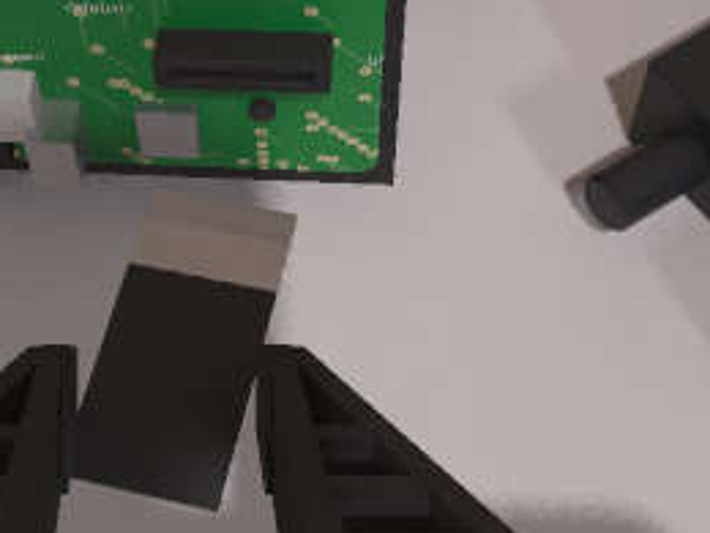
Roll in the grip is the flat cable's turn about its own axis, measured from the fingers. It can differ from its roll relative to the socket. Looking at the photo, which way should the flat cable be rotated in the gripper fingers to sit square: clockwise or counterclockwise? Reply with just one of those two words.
clockwise

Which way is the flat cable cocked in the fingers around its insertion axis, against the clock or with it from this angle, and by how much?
Against the clock, 4°

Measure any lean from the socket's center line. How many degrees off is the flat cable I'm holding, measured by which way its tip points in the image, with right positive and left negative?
9°

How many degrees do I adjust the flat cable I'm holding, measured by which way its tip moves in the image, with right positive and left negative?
-9°

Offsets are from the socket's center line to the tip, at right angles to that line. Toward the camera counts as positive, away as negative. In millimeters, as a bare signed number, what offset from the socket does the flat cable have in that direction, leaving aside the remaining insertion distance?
3

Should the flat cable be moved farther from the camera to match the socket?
Yes

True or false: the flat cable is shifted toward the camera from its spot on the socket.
True
